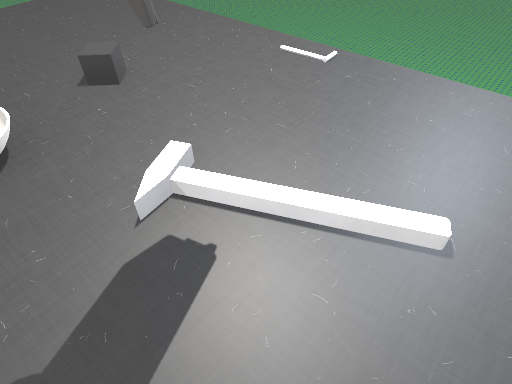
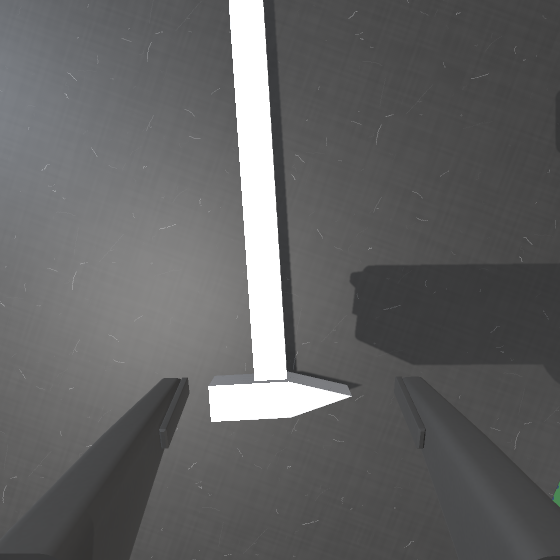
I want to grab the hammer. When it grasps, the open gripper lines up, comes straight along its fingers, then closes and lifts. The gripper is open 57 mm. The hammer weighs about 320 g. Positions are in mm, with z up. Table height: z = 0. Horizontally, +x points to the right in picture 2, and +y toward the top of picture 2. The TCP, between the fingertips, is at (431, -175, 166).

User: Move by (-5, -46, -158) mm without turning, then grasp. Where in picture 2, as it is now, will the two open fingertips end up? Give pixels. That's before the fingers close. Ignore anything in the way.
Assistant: (238, 380) and (326, 380)

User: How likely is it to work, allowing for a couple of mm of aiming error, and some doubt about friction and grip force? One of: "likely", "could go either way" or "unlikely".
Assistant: unlikely

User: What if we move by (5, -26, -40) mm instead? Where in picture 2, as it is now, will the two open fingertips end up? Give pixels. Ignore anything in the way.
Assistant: (228, 419) and (380, 419)

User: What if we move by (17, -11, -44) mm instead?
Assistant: (259, 377) and (409, 376)

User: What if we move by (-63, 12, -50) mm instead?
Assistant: (59, 315) and (202, 314)

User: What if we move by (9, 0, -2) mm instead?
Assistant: (223, 382) and (425, 381)
